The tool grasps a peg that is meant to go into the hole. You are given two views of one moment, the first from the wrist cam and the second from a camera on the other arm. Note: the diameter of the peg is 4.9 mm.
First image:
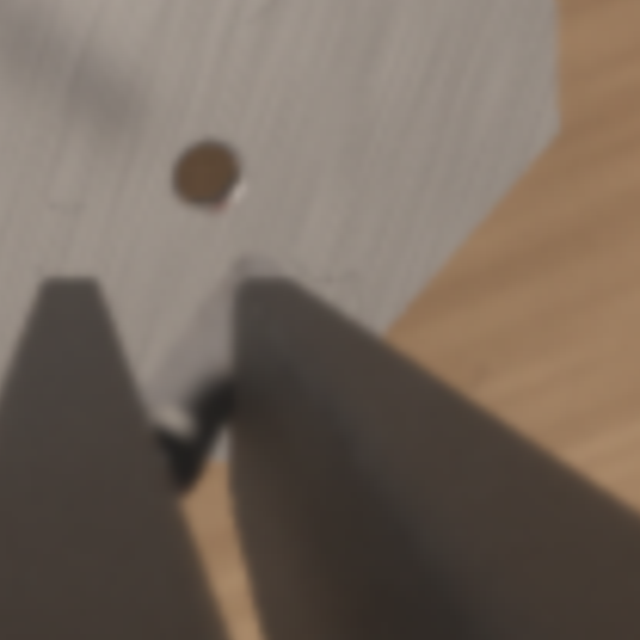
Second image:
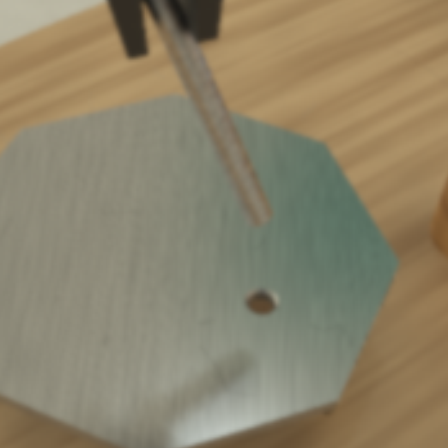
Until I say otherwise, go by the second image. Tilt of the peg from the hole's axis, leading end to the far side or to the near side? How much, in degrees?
3.1° to the near side

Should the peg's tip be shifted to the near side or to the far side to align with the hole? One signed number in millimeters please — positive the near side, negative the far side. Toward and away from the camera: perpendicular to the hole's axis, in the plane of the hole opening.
-2

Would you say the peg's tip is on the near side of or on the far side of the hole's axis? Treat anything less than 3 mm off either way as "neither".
neither

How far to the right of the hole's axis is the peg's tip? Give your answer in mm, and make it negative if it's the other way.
-2

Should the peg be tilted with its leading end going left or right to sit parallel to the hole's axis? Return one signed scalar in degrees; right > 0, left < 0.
-22.6

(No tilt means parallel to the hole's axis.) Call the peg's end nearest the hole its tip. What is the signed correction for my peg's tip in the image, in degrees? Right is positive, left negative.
-22.6°
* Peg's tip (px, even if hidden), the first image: [256, 286]
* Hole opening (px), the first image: [209, 177]
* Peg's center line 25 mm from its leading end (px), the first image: [221, 345]
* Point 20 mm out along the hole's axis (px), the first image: [273, 255]
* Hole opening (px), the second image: [261, 301]
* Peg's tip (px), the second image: [260, 219]
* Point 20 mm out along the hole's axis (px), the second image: [270, 231]
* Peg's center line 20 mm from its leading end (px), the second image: [221, 132]
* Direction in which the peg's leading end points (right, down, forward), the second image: [0.37, 0.66, 0.66]
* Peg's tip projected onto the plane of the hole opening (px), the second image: [250, 306]
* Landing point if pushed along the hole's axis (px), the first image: [180, 185]
